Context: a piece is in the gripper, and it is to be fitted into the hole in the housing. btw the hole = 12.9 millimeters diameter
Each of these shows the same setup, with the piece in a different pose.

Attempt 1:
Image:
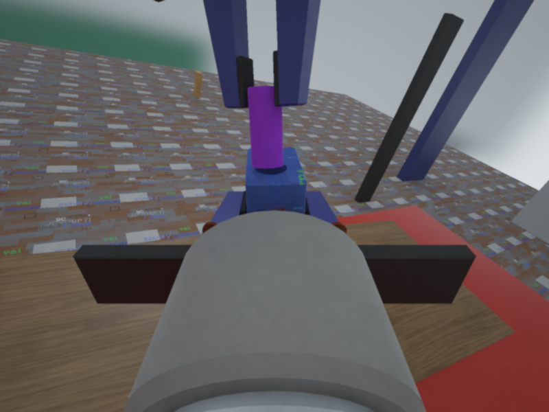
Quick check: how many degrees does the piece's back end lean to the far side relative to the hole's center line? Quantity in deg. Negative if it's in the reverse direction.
13

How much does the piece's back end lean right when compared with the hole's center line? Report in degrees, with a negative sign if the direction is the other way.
-2
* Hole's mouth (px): (271, 167)
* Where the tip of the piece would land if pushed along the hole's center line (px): (267, 170)
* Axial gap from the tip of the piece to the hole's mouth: 2.0 mm

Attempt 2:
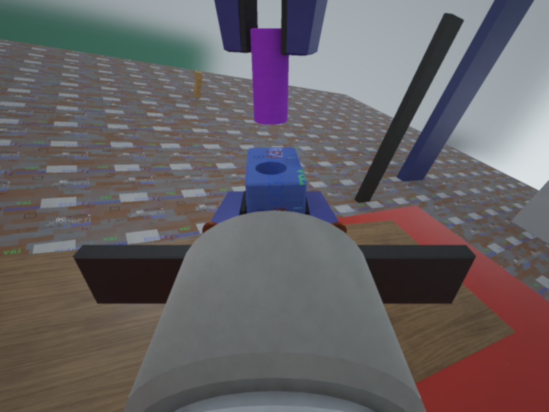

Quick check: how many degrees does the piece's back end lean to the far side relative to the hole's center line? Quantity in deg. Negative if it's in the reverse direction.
0

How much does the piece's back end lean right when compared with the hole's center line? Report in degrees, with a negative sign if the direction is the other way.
0
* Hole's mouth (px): (271, 167)
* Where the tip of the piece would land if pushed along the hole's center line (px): (271, 168)
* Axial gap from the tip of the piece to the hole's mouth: 19.1 mm

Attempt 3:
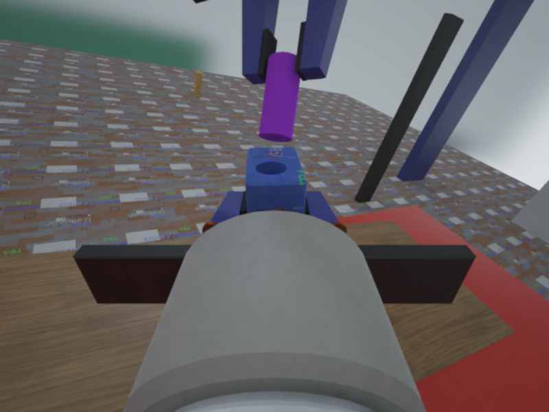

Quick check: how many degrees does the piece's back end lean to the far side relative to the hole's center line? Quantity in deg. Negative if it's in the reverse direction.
31

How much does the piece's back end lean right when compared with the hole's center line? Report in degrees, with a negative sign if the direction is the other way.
8
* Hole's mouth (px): (271, 167)
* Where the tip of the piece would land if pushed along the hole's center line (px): (275, 172)
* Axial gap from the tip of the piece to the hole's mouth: 13.7 mm

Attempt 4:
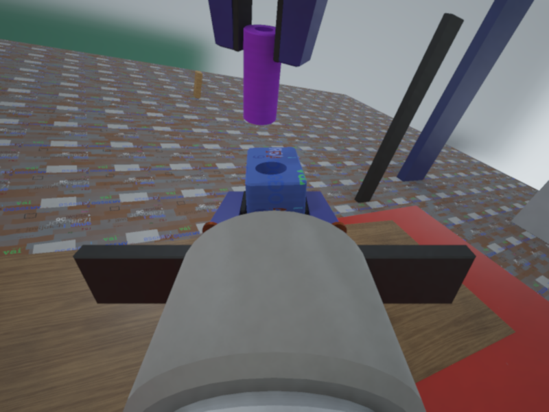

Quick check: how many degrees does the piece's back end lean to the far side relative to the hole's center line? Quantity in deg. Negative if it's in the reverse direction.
-13

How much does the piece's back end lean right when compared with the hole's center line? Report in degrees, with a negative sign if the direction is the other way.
4
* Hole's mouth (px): (271, 167)
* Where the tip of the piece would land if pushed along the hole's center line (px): (261, 165)
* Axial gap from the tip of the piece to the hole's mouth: 19.6 mm
